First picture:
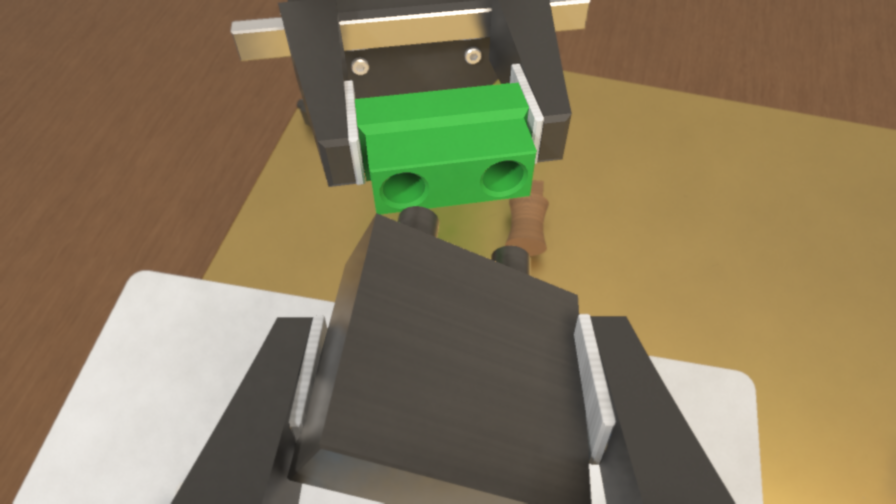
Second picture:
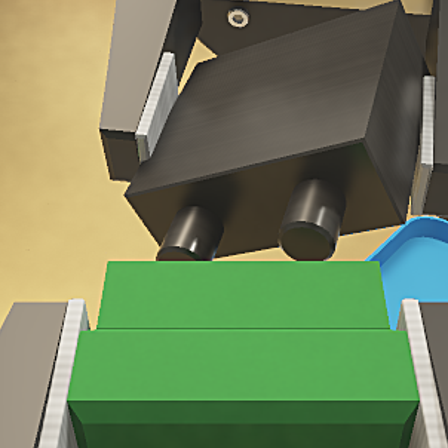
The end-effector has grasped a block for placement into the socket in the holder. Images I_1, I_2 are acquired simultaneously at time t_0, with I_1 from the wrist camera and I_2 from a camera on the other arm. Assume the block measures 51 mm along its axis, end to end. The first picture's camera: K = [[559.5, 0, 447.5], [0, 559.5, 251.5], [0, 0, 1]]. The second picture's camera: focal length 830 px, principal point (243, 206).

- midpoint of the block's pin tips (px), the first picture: (466, 237)
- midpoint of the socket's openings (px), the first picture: (454, 185)
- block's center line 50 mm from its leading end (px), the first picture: (440, 491)
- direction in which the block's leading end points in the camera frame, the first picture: [0.09, -0.76, 0.64]
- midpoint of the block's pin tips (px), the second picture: (240, 257)
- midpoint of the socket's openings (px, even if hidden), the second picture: (243, 293)
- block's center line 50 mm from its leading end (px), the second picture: (308, 72)
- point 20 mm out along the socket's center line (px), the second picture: (243, 193)
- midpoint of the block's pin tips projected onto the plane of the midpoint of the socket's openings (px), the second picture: (239, 315)
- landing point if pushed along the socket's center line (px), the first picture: (456, 200)
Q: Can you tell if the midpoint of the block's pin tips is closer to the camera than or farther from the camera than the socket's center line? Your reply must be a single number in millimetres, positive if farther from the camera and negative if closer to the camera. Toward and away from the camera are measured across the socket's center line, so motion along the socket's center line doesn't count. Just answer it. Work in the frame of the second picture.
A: 4.5
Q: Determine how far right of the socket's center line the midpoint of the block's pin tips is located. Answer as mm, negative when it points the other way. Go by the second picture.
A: -0.4
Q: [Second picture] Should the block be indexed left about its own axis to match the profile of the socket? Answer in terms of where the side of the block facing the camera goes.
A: no
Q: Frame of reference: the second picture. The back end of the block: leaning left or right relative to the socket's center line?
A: right
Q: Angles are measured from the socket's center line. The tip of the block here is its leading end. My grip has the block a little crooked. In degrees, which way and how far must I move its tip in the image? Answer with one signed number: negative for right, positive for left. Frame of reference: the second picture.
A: -14.8°
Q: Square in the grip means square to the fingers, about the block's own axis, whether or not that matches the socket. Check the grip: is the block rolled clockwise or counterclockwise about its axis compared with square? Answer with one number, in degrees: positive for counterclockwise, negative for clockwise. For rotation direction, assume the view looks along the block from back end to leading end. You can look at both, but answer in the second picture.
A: -27.3
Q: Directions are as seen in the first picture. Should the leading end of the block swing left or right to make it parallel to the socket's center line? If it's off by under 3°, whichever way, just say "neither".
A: left
